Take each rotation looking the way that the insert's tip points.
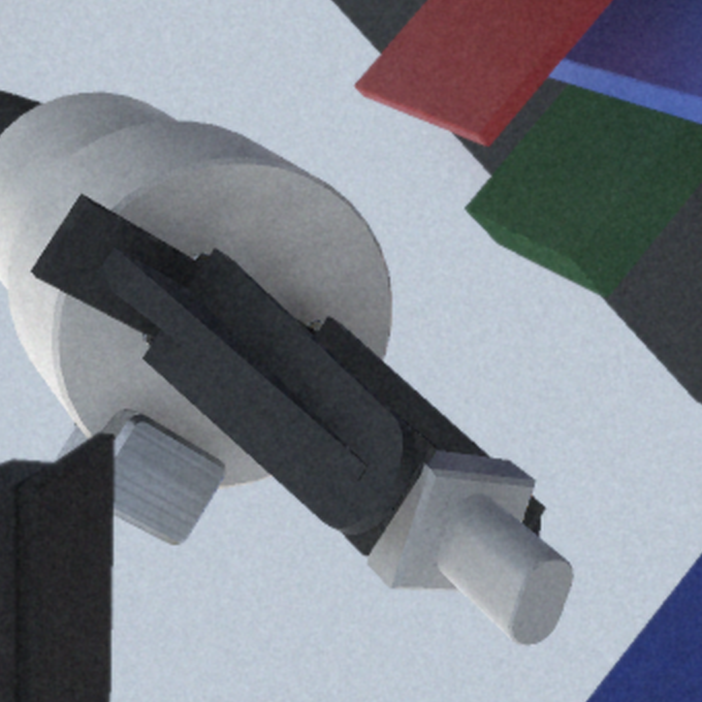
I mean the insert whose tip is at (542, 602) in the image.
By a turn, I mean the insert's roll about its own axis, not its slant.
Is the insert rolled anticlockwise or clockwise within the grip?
Clockwise
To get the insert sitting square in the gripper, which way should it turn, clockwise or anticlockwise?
Anticlockwise
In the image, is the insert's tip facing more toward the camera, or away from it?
Toward
